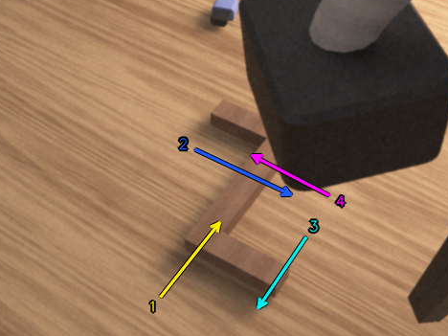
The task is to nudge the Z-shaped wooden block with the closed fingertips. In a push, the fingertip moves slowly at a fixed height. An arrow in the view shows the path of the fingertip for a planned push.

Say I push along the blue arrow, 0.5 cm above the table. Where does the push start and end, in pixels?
From (195, 149) to (290, 194)

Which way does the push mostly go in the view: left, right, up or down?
right

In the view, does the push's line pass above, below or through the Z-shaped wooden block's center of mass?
Above it

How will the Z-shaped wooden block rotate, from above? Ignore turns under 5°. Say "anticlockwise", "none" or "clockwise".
clockwise
